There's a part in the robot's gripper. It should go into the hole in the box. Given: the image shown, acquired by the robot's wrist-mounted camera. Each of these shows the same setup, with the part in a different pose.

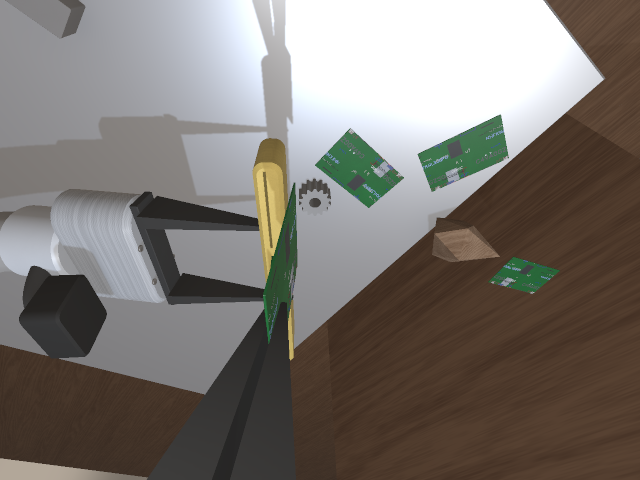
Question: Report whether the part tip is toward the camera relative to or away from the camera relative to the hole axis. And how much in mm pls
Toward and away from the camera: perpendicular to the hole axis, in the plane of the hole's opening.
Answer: Toward, 3 mm
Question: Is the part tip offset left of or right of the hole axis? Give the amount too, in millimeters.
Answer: Right, 17 mm
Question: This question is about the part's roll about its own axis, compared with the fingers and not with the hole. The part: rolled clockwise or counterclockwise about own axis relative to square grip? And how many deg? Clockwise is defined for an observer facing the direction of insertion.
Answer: 0°
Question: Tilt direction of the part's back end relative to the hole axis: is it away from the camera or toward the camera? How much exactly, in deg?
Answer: Toward, 4°
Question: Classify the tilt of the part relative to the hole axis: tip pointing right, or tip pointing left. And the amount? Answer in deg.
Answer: Right, 5°
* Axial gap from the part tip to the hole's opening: 16 mm

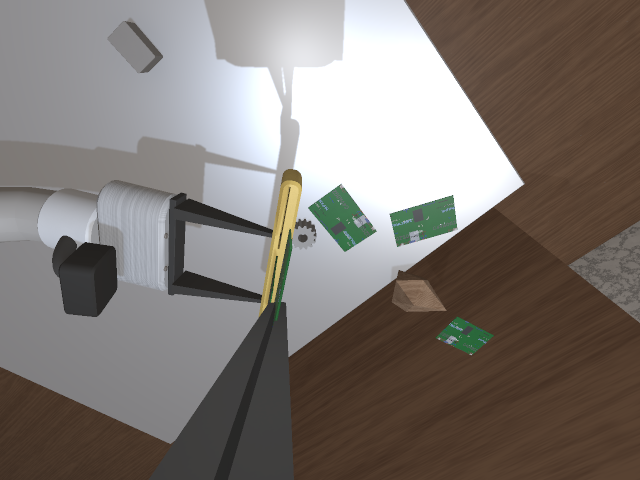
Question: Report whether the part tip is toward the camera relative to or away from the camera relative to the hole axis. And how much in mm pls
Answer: Away, 2 mm
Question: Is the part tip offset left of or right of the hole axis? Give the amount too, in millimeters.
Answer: Right, 2 mm
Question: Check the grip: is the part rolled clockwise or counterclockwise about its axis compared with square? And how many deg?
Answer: Clockwise, 13°
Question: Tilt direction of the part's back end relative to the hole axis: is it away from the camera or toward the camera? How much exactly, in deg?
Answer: Toward, 20°
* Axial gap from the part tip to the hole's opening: 78 mm

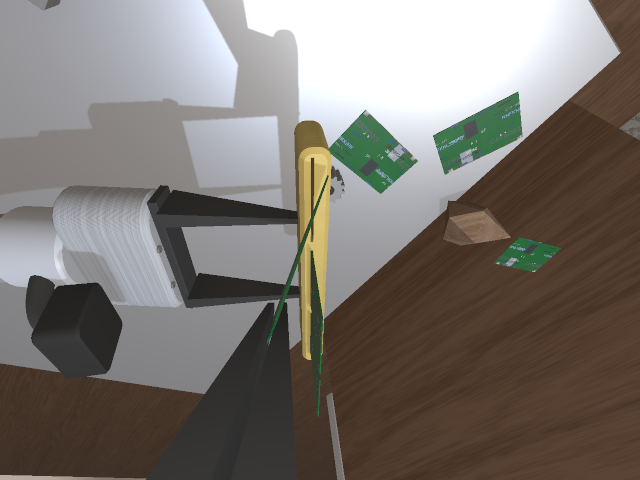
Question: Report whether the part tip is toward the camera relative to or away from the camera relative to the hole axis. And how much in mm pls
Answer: Away, 4 mm
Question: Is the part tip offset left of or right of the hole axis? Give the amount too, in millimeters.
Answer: Left, 1 mm
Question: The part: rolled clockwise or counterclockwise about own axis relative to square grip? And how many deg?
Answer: Clockwise, 17°
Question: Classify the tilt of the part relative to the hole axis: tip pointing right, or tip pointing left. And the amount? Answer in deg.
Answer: Right, 19°
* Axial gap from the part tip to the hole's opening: 4 mm
